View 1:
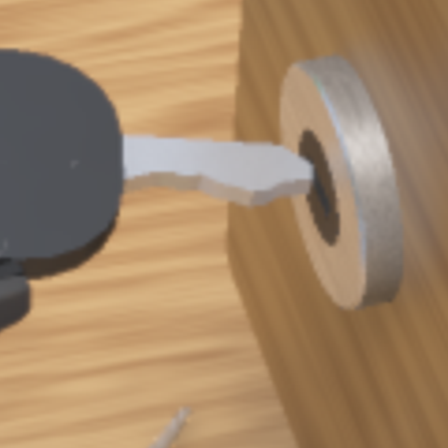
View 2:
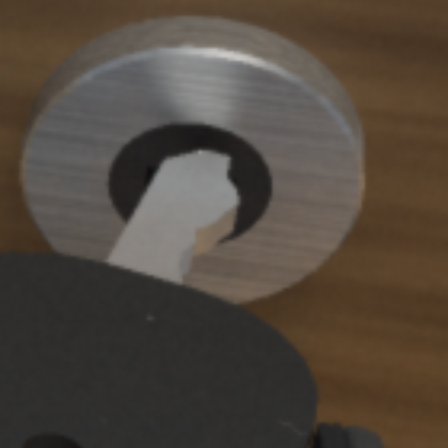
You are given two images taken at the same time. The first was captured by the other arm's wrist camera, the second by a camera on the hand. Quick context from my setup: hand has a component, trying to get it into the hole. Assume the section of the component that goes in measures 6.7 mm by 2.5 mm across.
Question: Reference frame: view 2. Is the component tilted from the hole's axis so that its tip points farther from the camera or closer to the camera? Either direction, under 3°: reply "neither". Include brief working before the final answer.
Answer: Tip at [214, 166]
30 mm back along its center line: [104, 373]
If it were straight, that would be at [204, 443]
The difference has a component of 50.6 px closer to the camera
At about 10.65 px/mm, that's 50.6 / 10.65 = 4.8 mm
Its rear end leans asin(4.8 / 30) = 9° that way, so its tip points farther from the camera
So: Farther
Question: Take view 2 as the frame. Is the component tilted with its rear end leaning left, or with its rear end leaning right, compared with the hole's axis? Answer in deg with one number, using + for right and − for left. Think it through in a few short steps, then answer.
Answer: Tip at [214, 166]
30 mm back along its center line: [104, 373]
If it were straight, that would be at [204, 443]
The difference has a component of 102.5 px left
At about 15.23 px/mm, that's 102.5 / 15.23 = 6.7 mm
Its rear end leans asin(6.7 / 30) = 13° that way, so its tip points right
So: -13
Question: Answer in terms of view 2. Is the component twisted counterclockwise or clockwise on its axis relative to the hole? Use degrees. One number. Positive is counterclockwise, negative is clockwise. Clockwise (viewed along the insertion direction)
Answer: 1
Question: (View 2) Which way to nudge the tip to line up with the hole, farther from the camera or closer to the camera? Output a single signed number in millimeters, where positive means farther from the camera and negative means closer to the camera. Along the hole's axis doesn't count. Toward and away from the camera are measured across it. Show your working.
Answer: View 2: tip at [214, 166], hole at [189, 186]
View 1: tip at [309, 179], hole at [319, 187]
Let g be the gap along the axis, d the offset away from view 2's camera, and s the offset to the right in view 2
s ≈ 1.9 mm
In view 2 it looks -1.6 mm out along the axis: 0.63 g + 0.78 d - 0.01 s = -1.6
In view 1 it looks 0.8 mm out along the axis: 0.97 g + 0.18 d - 0.17 s = 0.8
Solving: g = 1.8 mm, d = -3.5 mm
So: 3.5
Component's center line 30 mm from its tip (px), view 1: [19, 161]
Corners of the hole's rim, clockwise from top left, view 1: [309, 154], [330, 204], [329, 220], [307, 170]
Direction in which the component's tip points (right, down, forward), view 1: [0.98, 0.07, 0.16]
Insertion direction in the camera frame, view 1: [0.95, -0.20, 0.22]
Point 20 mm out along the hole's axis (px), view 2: [180, 359]
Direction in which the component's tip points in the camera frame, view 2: [0.44, -0.45, 0.78]
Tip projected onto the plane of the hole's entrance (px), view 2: [215, 152]
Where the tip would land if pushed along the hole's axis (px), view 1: [325, 175]
